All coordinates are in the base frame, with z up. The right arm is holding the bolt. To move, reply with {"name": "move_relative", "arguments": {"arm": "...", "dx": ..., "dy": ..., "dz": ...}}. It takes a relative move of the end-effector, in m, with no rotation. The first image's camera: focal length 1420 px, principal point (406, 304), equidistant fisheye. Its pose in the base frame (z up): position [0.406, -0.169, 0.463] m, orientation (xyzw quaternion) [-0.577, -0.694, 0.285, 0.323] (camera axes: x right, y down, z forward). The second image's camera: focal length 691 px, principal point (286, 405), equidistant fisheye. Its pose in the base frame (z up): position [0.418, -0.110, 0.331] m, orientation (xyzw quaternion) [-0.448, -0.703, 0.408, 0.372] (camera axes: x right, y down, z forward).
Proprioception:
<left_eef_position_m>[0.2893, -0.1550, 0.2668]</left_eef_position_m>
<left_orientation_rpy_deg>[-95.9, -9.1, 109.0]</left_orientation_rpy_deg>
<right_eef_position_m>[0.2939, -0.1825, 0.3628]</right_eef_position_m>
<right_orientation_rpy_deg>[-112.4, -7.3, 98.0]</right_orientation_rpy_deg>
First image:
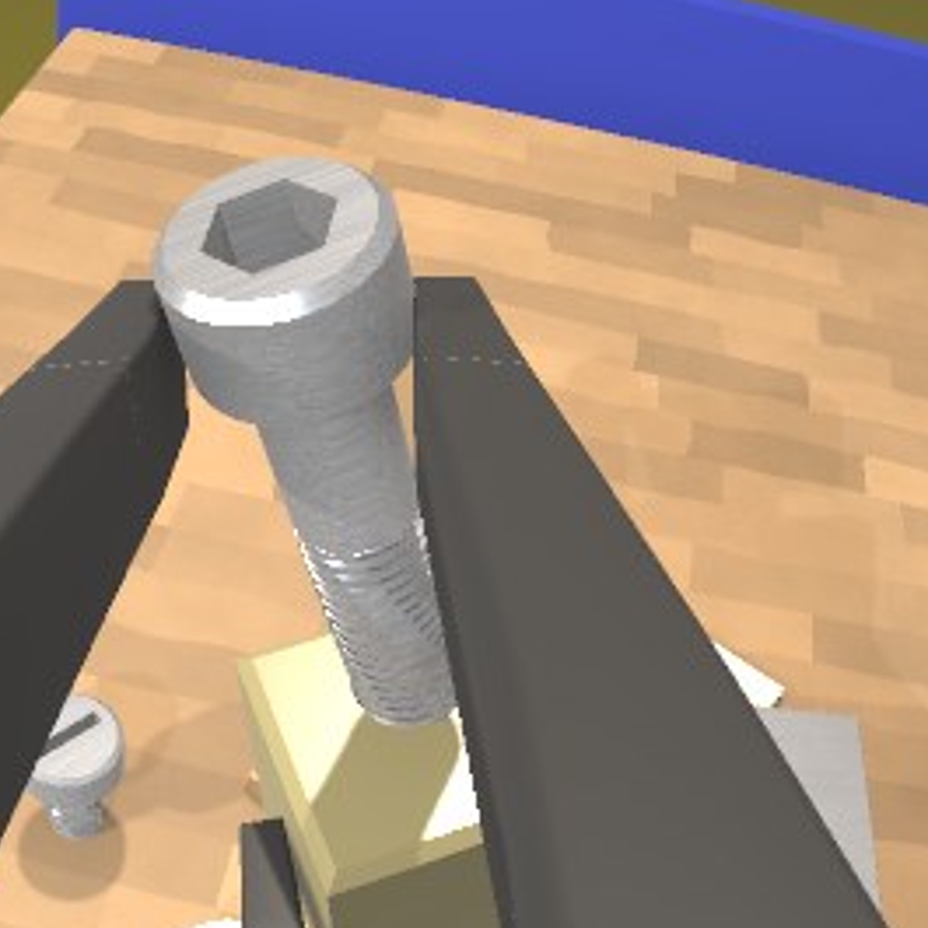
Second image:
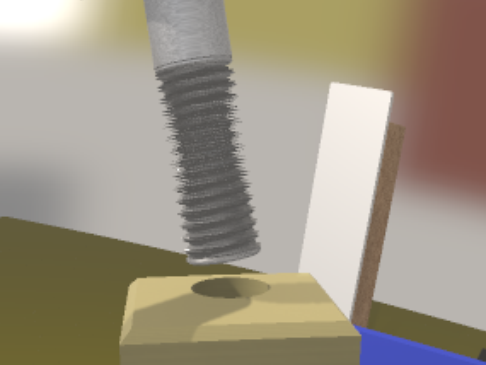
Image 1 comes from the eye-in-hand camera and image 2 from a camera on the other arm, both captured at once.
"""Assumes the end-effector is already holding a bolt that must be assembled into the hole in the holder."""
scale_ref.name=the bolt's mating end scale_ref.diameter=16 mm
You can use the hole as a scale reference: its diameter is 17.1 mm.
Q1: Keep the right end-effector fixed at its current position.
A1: {"name": "move_relative", "arguments": {"arm": "right", "dx": 0.0000, "dy": 0.0000, "dz": 0.0000}}
